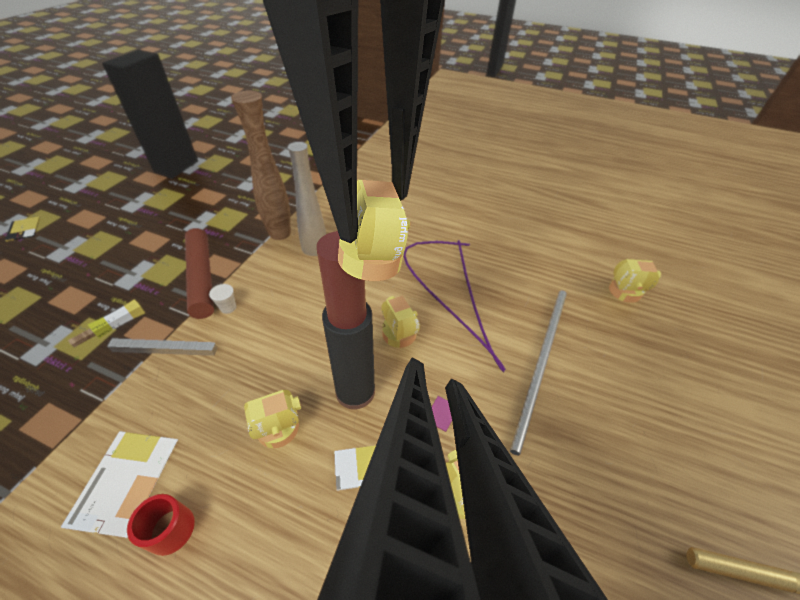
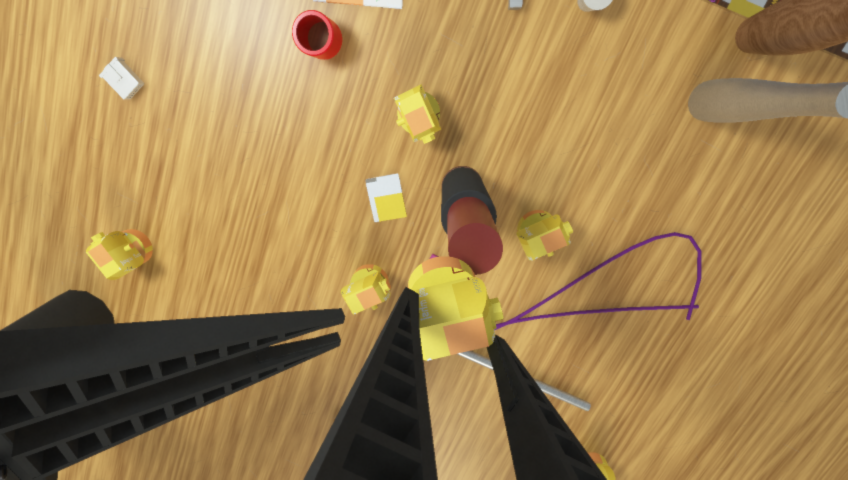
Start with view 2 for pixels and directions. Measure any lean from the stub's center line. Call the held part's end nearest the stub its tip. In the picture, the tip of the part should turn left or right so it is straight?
right
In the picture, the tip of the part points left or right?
left
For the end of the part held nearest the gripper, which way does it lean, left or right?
right
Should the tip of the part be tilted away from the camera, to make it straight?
Yes
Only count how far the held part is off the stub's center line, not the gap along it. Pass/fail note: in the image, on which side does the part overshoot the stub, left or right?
Left
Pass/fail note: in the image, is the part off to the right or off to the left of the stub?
Off to the left
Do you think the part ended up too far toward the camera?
No
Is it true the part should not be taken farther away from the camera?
Yes
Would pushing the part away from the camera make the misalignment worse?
Yes
